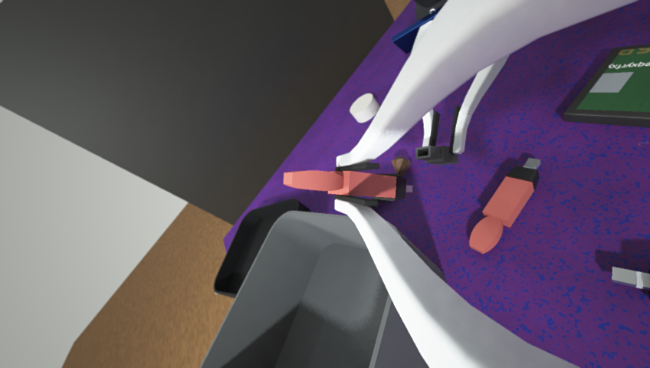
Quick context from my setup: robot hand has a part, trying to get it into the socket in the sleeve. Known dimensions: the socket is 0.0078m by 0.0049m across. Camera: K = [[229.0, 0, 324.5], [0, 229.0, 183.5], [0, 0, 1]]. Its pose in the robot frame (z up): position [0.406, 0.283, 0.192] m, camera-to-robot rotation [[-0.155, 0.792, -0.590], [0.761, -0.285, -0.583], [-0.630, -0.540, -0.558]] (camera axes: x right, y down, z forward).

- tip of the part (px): (407, 188)
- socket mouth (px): (423, 152)
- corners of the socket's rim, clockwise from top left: (417, 149), (428, 147), (428, 155), (417, 156)
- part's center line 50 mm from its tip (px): (345, 183)
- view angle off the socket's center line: 33.0°
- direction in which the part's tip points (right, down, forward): [0.82, 0.07, 0.57]
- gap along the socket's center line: 19 mm
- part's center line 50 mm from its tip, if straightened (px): (345, 187)
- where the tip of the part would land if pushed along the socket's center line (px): (425, 189)

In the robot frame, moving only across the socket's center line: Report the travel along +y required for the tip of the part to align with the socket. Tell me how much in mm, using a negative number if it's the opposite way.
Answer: 5

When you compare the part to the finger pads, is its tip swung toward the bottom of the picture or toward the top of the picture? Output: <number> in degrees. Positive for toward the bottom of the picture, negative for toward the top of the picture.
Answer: 2.2

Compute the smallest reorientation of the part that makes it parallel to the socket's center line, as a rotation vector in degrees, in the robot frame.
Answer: [1, 2, 0]

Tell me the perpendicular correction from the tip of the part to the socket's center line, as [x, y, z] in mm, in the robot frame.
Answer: [-21.0, 5.2, 12.6]

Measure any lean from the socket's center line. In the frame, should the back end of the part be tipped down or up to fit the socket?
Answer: down

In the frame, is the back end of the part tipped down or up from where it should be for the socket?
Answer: up

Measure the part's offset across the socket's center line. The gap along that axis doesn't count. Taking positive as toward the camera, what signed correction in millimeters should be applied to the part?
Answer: -6 mm

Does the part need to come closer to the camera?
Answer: No.

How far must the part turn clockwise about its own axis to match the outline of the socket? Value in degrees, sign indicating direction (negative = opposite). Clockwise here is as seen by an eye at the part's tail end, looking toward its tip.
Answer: -3.3
